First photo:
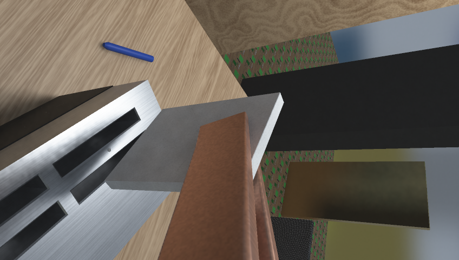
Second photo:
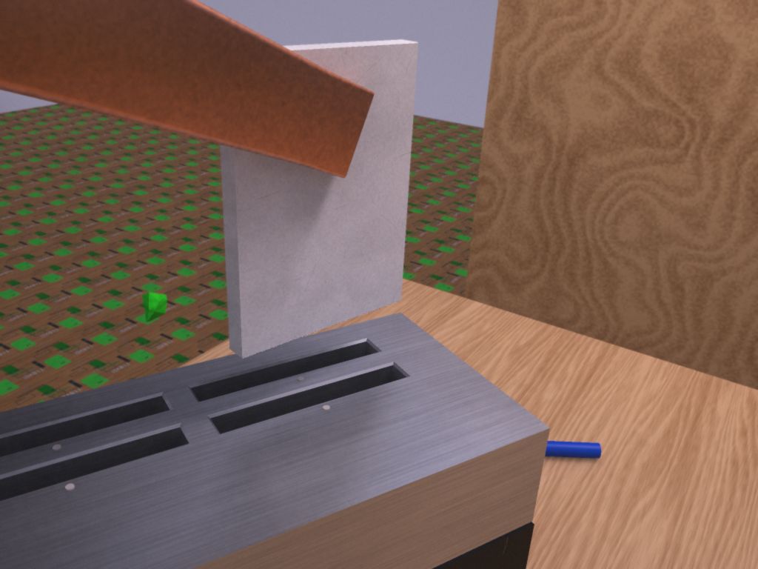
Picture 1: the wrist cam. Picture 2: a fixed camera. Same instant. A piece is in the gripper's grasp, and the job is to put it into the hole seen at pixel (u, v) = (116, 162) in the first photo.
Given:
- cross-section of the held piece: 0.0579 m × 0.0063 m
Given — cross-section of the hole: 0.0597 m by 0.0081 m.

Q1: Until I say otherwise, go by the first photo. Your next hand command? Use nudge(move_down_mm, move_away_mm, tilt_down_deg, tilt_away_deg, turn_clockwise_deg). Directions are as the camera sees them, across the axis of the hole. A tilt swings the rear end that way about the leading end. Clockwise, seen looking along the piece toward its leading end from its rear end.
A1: nudge(9.9, -1.0, 1, 0, 10)
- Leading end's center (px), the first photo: (139, 144)
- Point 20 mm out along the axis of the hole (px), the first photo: (140, 162)
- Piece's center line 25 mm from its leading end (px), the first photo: (173, 142)
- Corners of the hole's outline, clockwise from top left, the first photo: (71, 190), (145, 130), (150, 141), (79, 203)
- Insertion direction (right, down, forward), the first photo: [-0.86, 0.05, 0.51]
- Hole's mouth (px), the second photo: (314, 394)
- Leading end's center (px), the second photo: (321, 323)
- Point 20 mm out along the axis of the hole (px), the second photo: (314, 334)
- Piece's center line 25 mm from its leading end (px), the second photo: (323, 243)
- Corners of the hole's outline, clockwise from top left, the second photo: (209, 416), (393, 363), (407, 375), (220, 432)
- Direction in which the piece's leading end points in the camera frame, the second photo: [-0.05, 0.91, 0.42]
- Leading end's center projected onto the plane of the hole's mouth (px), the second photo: (321, 376)
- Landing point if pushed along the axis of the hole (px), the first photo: (117, 145)
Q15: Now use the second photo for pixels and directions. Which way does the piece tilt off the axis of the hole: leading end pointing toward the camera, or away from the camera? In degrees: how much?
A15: Toward, 1°
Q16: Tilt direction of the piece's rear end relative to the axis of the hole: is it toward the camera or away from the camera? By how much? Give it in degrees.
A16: Away, 1°
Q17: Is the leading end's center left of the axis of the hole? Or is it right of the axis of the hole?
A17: Right
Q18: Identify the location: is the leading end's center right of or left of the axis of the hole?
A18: Right
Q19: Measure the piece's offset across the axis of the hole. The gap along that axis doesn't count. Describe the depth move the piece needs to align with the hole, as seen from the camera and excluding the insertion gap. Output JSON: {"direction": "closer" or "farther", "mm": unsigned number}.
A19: {"direction": "closer", "mm": 9.8}
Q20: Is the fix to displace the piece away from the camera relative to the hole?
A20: No
